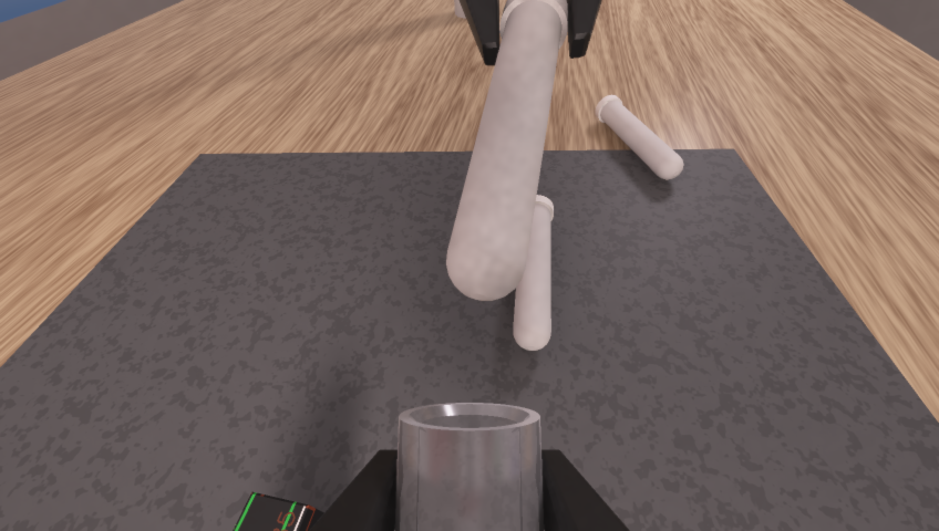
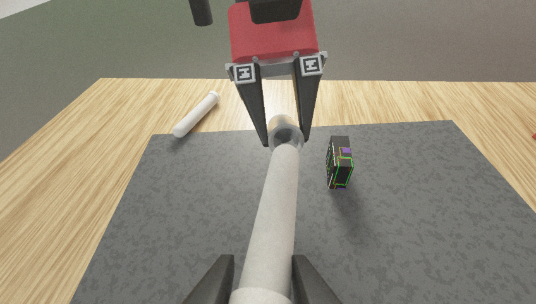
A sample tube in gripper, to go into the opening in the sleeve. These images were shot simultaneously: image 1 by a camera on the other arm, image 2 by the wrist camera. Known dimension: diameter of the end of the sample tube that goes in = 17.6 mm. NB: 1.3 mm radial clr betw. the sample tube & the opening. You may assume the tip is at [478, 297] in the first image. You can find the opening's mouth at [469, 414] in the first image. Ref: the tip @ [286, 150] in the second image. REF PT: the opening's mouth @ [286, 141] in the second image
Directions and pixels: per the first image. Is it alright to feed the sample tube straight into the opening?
No. Tilt the sample tube's tail end 11 degrees left and 15 degrees towards the camera, pivoting on its tip. Shift the sample tube 1.9 mm left. Then push it straight in.
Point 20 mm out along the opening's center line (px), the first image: [469, 314]
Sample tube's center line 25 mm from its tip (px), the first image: [498, 201]
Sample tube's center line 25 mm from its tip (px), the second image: [282, 174]
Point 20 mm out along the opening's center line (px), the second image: [288, 149]
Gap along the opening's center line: 23.6 mm
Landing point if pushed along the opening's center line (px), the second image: [283, 141]
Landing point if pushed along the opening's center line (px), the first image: [479, 414]
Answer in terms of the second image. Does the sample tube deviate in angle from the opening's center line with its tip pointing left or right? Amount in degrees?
14 degrees right
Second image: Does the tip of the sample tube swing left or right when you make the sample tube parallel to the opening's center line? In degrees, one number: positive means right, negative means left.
-14
